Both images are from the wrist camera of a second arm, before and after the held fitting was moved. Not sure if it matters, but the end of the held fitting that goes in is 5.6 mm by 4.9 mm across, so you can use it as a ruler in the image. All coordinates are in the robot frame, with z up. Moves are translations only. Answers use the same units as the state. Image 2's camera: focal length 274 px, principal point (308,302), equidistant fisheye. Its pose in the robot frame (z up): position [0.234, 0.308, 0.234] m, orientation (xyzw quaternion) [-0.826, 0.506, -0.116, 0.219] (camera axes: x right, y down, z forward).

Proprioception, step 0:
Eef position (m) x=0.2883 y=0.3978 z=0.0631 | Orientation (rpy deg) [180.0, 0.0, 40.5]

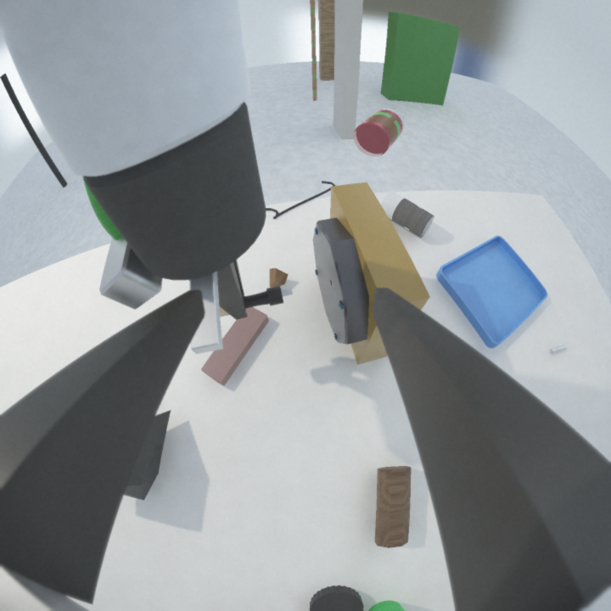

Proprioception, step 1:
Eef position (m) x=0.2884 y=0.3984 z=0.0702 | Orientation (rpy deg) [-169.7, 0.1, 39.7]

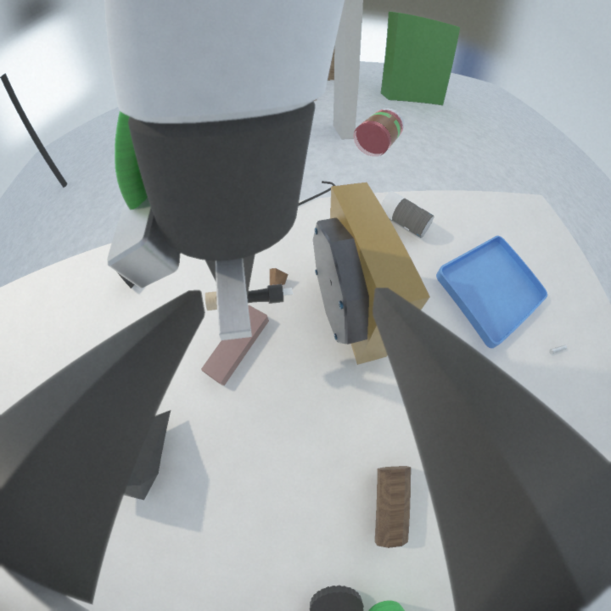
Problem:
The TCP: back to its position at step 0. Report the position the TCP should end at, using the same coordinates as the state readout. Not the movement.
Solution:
x=0.2883 y=0.3978 z=0.0631
